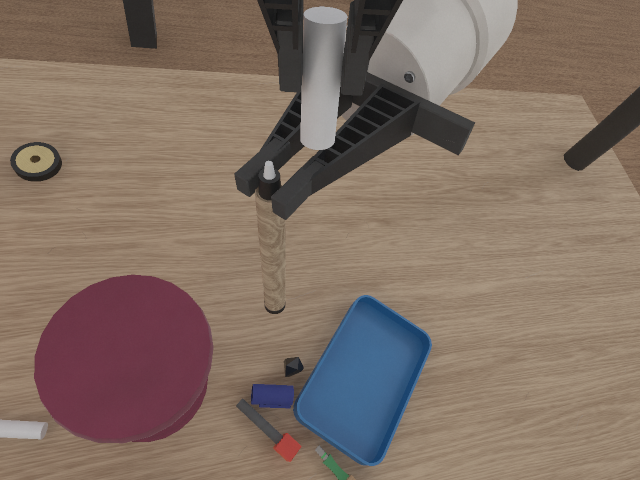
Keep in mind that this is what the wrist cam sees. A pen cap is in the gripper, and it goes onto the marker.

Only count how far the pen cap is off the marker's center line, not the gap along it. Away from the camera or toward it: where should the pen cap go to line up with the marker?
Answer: Toward it

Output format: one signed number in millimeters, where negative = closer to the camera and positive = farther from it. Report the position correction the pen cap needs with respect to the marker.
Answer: -12

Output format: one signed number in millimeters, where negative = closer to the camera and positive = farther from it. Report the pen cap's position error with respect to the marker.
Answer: 12

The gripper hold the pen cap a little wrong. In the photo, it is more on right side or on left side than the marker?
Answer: Right side

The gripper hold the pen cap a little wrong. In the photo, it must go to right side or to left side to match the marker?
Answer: Left side

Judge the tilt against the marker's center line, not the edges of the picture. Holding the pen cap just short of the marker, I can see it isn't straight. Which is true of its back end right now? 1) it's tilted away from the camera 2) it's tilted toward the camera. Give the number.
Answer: 1
